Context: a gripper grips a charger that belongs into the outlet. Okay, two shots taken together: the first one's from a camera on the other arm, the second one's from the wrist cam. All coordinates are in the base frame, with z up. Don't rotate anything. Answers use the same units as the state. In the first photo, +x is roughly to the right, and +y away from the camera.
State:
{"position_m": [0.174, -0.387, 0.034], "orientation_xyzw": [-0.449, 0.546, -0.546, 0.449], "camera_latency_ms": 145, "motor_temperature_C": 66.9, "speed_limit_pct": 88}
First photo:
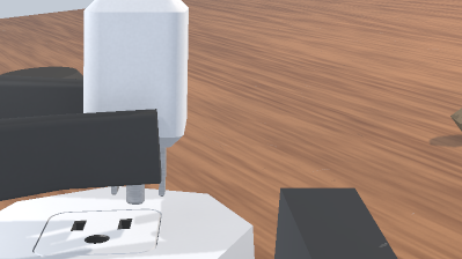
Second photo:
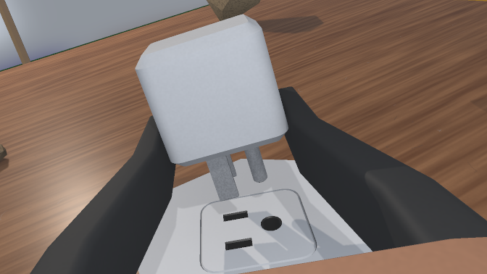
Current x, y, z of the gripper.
[0.174, -0.387, 0.034]

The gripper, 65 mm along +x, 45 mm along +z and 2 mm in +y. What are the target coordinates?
[0.239, -0.385, 0.079]

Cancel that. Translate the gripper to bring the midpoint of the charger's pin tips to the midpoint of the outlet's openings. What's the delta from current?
[-0.011, 0.002, -0.009]
